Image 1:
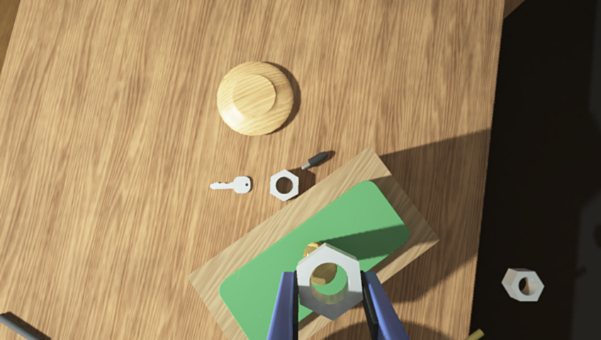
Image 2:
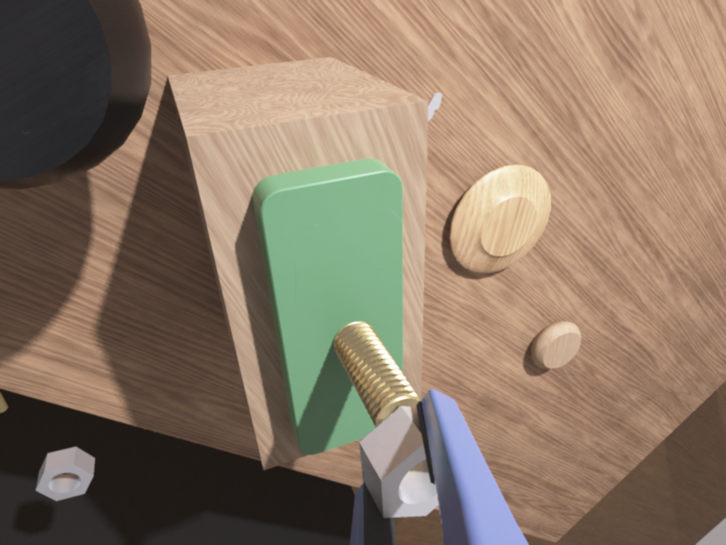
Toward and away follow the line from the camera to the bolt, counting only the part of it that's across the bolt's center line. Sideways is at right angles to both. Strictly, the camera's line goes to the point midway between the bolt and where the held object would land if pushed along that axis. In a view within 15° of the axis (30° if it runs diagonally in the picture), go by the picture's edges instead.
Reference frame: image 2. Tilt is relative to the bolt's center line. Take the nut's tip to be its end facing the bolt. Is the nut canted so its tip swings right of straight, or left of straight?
Left

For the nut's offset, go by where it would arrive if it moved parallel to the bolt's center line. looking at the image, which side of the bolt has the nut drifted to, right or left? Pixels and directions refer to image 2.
left

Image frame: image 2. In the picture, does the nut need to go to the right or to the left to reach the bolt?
It needs to go to the right.
